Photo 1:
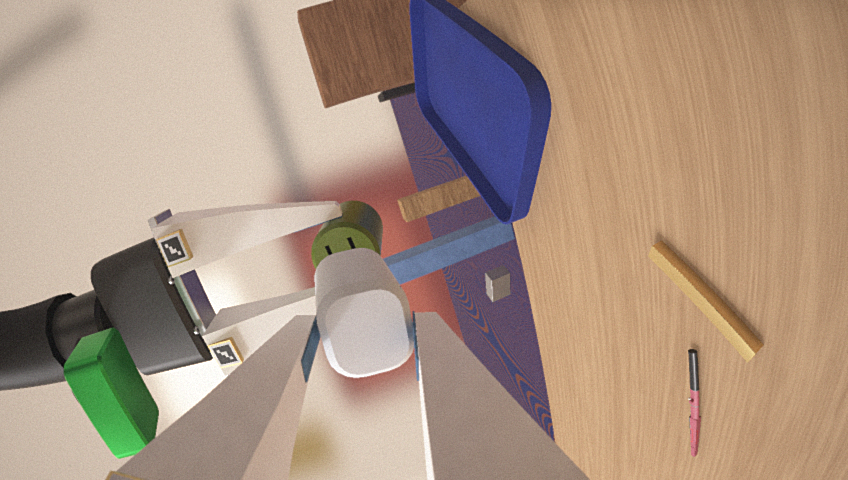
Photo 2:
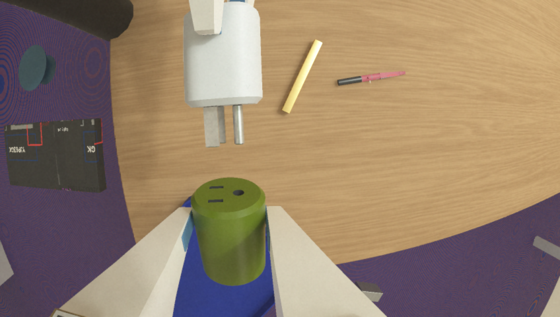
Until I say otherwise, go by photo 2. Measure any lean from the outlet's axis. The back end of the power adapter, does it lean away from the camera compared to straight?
Yes
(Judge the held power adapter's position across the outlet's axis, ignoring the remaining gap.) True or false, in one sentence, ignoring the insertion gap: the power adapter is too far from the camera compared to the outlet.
True, it is too far from the camera.
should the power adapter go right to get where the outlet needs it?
no
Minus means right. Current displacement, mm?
-1.8 mm
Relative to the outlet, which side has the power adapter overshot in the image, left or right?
Right
